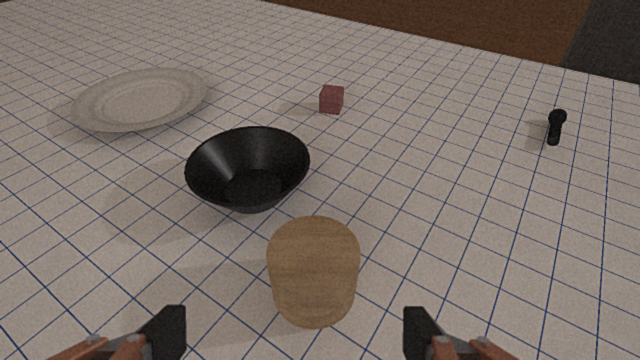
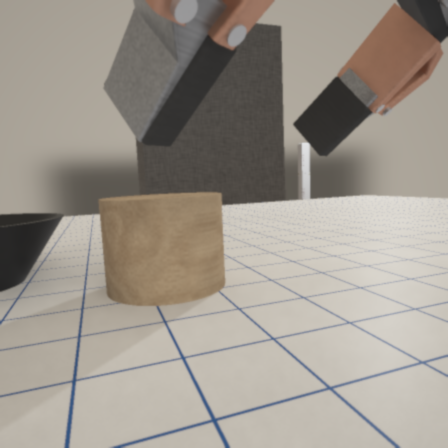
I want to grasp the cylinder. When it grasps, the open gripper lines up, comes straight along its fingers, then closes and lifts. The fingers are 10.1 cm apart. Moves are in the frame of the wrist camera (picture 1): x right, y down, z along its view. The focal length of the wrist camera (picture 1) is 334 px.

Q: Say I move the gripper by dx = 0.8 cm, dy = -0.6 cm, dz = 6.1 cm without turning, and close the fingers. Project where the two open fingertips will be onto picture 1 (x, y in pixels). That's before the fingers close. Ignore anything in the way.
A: (236, 278) and (392, 279)

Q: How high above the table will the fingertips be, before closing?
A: 3.4 cm

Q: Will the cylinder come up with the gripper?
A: Yes

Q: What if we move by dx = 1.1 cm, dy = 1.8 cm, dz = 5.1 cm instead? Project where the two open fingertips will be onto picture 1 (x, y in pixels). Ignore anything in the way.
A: (237, 320) and (399, 321)

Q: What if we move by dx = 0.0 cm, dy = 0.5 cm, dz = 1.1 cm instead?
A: (195, 328) and (397, 329)

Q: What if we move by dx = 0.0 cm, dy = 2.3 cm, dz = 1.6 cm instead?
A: (199, 358) and (394, 359)

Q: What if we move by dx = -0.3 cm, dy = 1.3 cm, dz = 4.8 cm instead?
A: (212, 314) and (377, 315)
